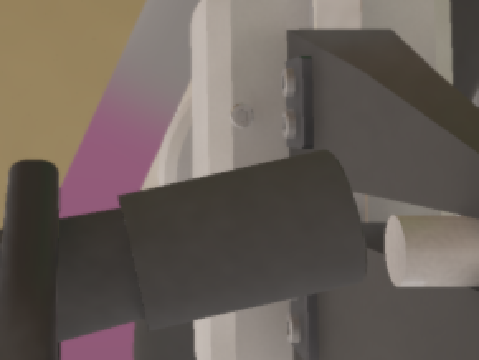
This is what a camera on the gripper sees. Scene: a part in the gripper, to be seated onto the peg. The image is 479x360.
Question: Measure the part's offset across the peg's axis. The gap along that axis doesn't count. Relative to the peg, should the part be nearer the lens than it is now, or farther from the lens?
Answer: Farther
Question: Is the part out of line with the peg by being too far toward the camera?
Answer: Yes
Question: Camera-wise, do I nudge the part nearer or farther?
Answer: farther
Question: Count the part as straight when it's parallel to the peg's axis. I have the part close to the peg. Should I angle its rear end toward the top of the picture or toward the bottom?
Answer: Top
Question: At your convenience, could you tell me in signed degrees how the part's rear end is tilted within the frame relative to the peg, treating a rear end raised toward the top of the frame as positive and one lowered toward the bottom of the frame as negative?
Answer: -12°
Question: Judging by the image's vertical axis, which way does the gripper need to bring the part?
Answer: Down
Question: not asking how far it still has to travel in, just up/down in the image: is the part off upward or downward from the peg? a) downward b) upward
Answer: b
